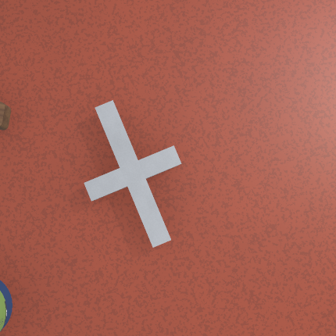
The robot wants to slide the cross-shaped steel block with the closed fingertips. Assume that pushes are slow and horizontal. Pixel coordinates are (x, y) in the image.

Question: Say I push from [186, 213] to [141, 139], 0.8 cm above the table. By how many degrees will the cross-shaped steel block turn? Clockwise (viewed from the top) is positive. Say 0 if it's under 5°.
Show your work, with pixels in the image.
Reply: In the image, it goes mostly up.
The center of mass is at [132, 173].
The push's line passes right of the center of mass.
Pushing up, right of the center of mass, turns it counterclockwise.
Answer: -36
